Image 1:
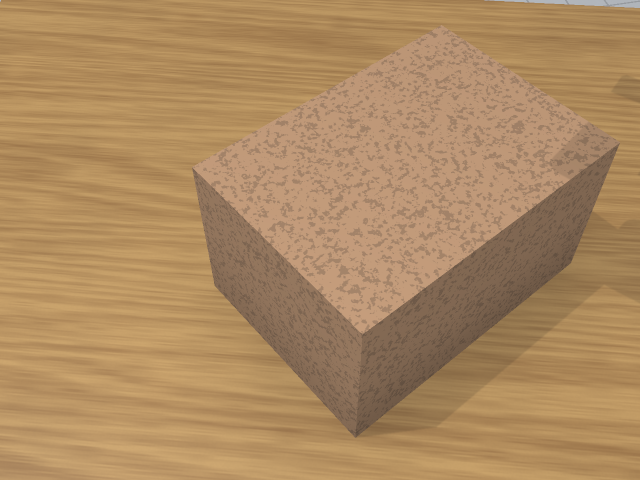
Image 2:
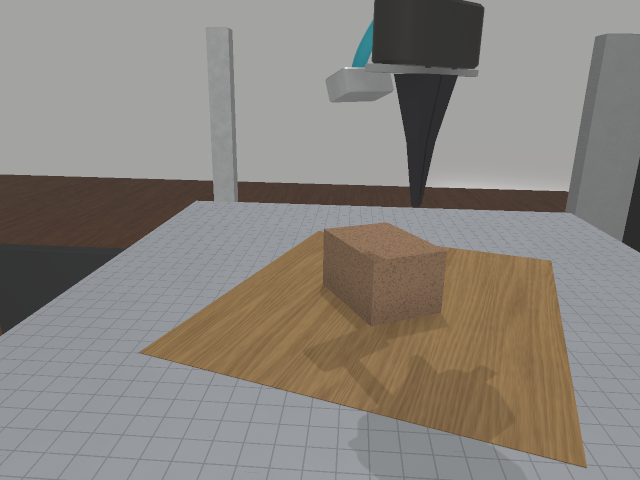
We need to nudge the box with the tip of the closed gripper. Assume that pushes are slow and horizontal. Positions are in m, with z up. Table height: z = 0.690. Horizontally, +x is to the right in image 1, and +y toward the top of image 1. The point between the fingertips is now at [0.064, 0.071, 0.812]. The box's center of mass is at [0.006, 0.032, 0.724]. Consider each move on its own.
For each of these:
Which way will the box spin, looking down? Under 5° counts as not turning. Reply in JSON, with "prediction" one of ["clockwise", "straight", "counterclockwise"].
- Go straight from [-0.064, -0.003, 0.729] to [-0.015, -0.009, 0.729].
{"prediction": "counterclockwise"}
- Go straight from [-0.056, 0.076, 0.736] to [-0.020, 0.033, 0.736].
{"prediction": "counterclockwise"}
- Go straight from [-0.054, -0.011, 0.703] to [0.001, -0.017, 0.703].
{"prediction": "counterclockwise"}
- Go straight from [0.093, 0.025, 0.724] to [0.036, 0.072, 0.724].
{"prediction": "counterclockwise"}
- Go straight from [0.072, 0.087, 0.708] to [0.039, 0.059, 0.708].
{"prediction": "straight"}
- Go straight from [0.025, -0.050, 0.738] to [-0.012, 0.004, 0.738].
{"prediction": "clockwise"}
